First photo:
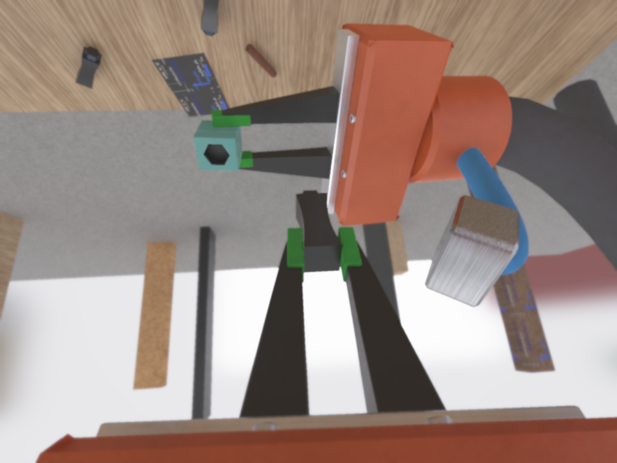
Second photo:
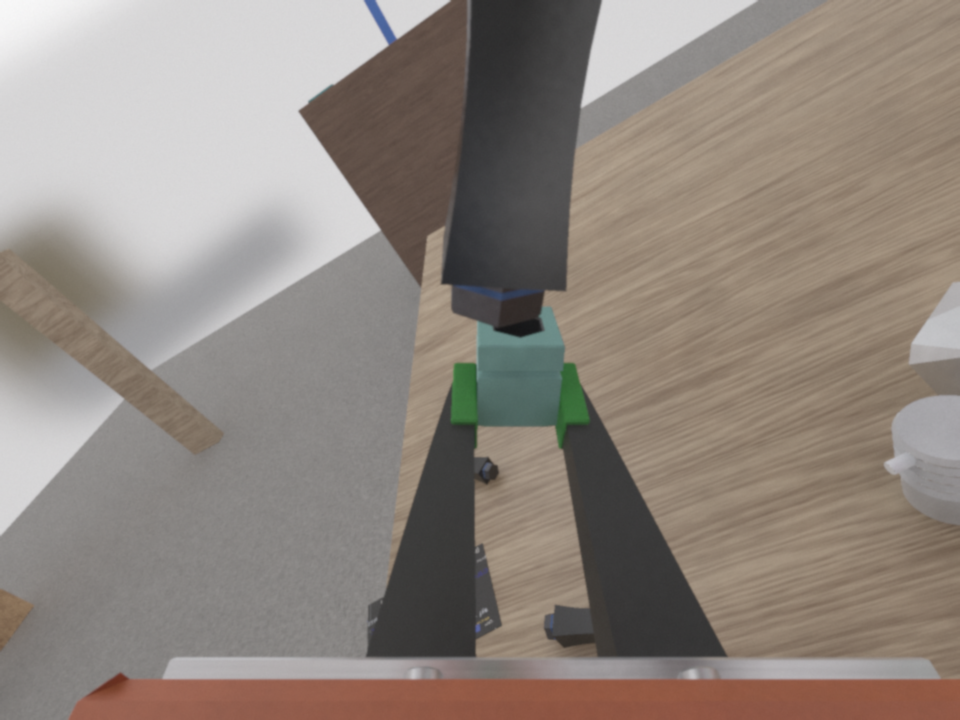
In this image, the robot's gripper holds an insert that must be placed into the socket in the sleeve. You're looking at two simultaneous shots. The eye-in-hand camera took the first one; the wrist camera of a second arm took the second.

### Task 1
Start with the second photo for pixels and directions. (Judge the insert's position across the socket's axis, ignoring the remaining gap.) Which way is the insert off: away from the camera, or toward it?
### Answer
toward

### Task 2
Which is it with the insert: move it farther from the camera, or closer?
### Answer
Move it farther from the camera, 48.9 mm.

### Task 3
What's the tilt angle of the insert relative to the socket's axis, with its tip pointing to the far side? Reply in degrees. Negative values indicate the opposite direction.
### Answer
3

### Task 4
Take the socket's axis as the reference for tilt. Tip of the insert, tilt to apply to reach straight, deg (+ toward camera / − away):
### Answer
3°

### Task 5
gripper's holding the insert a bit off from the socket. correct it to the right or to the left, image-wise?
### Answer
to the right

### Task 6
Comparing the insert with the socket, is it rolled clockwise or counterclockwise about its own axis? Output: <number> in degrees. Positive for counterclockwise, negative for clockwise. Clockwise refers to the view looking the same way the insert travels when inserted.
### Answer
2

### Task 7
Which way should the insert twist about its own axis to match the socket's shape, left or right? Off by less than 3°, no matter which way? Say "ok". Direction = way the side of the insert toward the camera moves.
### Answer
ok

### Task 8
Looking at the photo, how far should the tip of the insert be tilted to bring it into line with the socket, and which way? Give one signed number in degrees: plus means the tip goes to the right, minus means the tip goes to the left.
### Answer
4°

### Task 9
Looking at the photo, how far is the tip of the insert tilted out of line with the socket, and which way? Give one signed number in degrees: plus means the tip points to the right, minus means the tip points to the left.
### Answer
-4°
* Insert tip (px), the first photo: (309,199)
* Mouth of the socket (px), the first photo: (216,154)
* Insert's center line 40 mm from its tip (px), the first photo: (320,252)
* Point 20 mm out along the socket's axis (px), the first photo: (209,174)
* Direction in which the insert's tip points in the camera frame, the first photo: [-0.09, -0.60, 0.79]
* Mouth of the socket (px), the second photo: (517,324)
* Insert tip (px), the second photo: (494,304)
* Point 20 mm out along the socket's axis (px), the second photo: (522,240)
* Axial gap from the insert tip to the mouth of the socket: 27.0 mm
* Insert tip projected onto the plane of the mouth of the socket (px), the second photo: (489,467)
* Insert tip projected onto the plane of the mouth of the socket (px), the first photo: (307,171)
